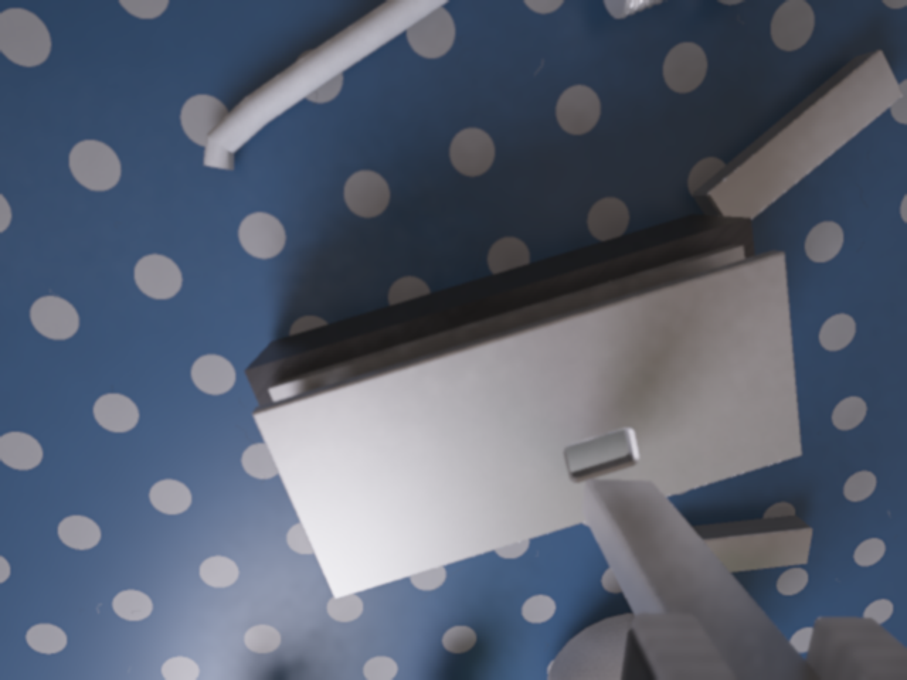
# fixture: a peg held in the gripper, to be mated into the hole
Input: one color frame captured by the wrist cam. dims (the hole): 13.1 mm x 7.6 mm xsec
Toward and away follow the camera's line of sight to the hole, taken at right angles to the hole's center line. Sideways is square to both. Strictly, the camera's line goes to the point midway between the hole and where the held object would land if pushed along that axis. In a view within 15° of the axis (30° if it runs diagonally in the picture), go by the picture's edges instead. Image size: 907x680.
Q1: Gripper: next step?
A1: Swing the peg's rear end 5° further from the camera, pivoting on its leading end. Twist it 19° anticlockwise, as seen from its rear end. Shift the peg 2.2 mm to the right and 3.2 mm nearer to the camera. Then guide it straight in.
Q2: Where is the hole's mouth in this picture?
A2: (601, 455)
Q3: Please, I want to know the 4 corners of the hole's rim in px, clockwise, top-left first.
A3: (565, 448), (629, 429), (636, 462), (573, 481)
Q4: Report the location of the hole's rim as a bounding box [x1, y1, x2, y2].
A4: [565, 429, 636, 481]
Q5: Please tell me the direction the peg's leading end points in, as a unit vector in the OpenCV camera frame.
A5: [-0.03, -0.21, 0.98]
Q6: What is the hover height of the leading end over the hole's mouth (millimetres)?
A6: 8.0 mm
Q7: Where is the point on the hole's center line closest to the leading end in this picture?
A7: (618, 477)
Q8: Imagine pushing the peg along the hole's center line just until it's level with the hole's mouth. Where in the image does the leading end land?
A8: (600, 473)
